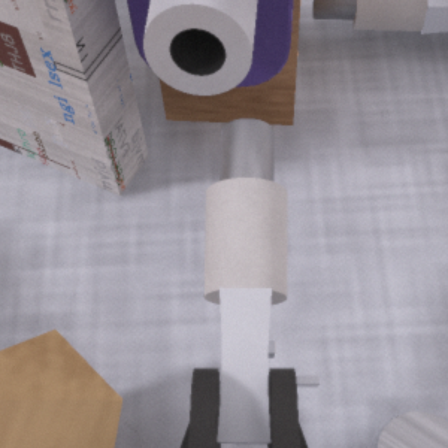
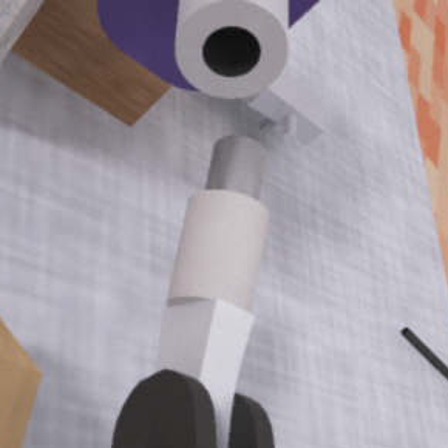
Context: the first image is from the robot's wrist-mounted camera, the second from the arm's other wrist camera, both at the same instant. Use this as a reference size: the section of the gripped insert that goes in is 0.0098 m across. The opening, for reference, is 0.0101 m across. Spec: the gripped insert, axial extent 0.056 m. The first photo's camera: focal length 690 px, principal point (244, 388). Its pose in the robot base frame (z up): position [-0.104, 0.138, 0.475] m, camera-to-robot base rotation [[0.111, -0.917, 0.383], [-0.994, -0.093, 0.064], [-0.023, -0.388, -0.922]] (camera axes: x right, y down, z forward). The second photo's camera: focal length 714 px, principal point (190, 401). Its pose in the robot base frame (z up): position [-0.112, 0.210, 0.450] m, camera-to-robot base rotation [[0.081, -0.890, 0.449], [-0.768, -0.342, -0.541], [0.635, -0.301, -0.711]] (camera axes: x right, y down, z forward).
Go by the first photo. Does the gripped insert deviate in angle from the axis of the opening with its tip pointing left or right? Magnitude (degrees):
5 deg left
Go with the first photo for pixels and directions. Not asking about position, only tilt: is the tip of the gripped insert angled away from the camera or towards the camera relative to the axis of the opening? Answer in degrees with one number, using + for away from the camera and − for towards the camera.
-17
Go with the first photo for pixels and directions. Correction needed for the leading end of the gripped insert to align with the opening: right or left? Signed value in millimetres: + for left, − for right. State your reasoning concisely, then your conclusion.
Tip at (247, 130), opening at (197, 53)
Gap along the axis ≈ 10.3 mm
Pushed straight in, it lands at (251, 88)
Its miss has a component of 57.2 px right
Scale that way ≈ 5.51 px/mm
Offset = 57.2 / 5.51 = 10.4 mm
=> 10.4
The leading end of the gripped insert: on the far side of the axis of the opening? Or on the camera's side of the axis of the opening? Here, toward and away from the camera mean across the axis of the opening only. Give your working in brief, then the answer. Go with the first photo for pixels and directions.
The first photo: tip at (247, 130), opening at (197, 53)
The second photo: tip at (240, 149), opening at (231, 52)
Let g be the gap along the axis, d the offset away from the first photo's camera, and s the offset to the right in the first photo
s ≈ 10.4 mm
In the first photo it looks 10.9 mm out along the axis: 0.67 g + 0.74 d - 0.04 s = 10.9
In the second photo it looks 2.4 mm across the axis (right is positive): -0.75 d + 0.66 s = 2.4
Solving: g = 10.3 mm, d = 6.0 mm
=> far side
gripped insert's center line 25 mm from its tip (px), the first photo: (245, 265)
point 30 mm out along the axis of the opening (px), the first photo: (179, 189)
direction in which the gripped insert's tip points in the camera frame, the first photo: [0.01, -1.00, 0.10]
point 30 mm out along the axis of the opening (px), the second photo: (225, 188)
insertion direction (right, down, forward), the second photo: [0.05, -0.90, 0.43]
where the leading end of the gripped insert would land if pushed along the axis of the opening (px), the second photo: (241, 108)
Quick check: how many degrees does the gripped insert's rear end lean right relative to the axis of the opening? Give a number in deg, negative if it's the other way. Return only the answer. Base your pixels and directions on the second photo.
-9
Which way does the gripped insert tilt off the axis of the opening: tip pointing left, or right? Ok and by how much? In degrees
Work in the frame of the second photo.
9 deg right
